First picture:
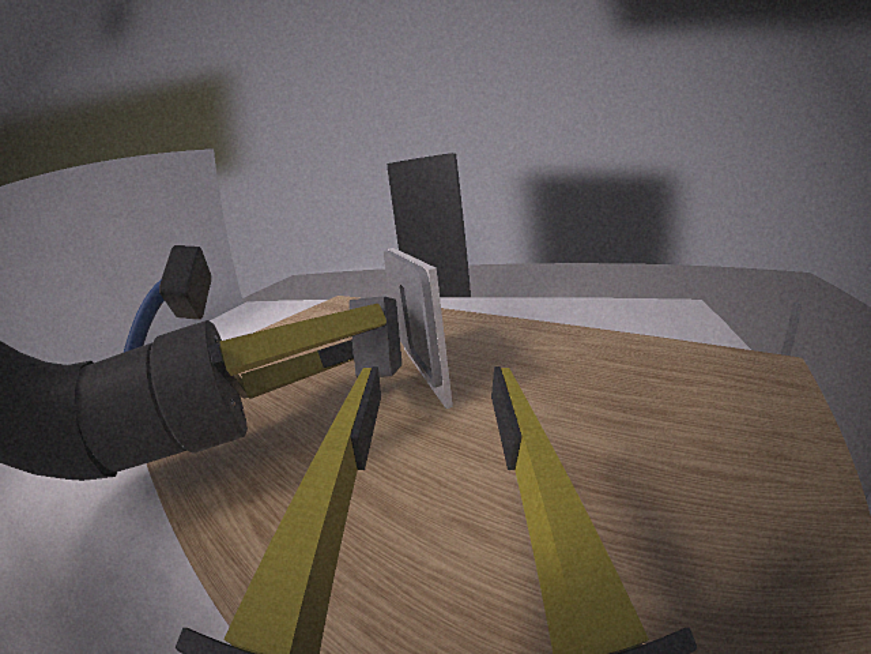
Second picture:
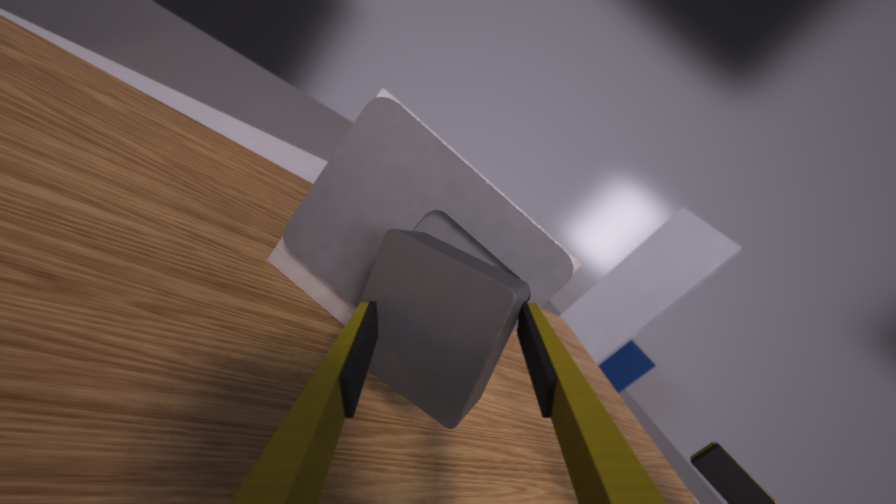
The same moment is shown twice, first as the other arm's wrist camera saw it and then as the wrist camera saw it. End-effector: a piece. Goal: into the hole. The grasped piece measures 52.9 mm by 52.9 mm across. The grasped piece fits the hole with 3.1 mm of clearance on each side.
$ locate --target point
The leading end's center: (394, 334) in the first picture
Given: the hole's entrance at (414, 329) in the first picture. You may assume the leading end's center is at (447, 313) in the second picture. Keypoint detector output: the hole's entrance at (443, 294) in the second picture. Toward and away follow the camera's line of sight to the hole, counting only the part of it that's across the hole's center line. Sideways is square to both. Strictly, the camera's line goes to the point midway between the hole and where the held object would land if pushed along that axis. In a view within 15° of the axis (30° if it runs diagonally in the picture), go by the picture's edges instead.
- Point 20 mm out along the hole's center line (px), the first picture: (388, 335)
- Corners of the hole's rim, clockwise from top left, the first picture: (398, 283), (421, 302), (433, 381), (409, 349)
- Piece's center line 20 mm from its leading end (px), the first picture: (367, 336)
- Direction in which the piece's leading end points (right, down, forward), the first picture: [1.00, -0.09, -0.04]
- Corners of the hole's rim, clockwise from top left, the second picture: (434, 203), (537, 293), (450, 374), (358, 295)
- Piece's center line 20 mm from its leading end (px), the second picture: (424, 322)
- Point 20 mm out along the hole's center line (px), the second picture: (434, 313)
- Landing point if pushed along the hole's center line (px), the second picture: (454, 298)
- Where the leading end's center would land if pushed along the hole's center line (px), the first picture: (416, 328)
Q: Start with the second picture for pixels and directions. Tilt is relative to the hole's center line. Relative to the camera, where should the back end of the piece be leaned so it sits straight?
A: Away from the camera
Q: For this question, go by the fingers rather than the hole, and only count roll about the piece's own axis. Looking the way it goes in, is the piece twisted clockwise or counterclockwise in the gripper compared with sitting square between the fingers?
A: It's twisted clockwise in the gripper.
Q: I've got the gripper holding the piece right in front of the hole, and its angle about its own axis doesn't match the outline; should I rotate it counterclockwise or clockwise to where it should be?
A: Rotate it 20° clockwise.
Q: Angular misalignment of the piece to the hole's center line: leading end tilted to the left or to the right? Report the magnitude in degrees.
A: Right, 19°
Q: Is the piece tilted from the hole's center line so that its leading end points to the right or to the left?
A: Right
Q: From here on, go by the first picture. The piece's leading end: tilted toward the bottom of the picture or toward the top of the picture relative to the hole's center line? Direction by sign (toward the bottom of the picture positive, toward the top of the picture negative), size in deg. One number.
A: 9
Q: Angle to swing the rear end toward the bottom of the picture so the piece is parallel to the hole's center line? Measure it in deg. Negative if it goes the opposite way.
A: 9
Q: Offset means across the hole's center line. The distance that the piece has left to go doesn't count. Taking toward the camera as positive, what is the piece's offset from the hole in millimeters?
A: 5.2 mm
